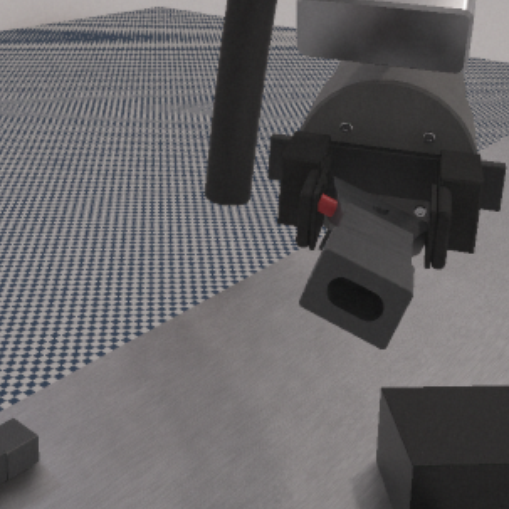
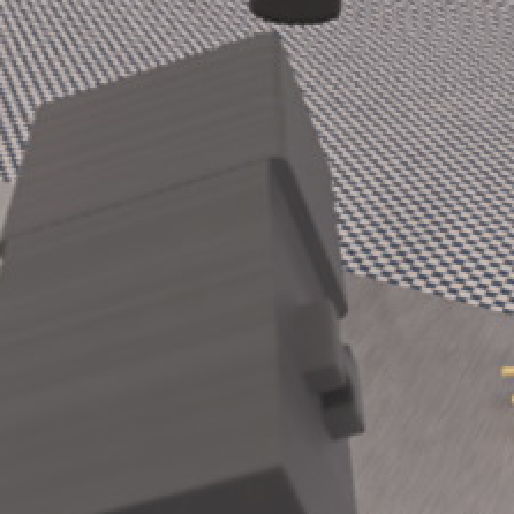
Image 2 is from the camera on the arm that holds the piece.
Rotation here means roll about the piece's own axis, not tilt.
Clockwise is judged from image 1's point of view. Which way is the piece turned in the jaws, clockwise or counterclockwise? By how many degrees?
Clockwise, 19°
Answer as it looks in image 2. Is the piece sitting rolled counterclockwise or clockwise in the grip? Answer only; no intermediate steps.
Counterclockwise
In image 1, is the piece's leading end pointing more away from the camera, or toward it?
Toward
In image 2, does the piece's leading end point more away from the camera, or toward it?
Away
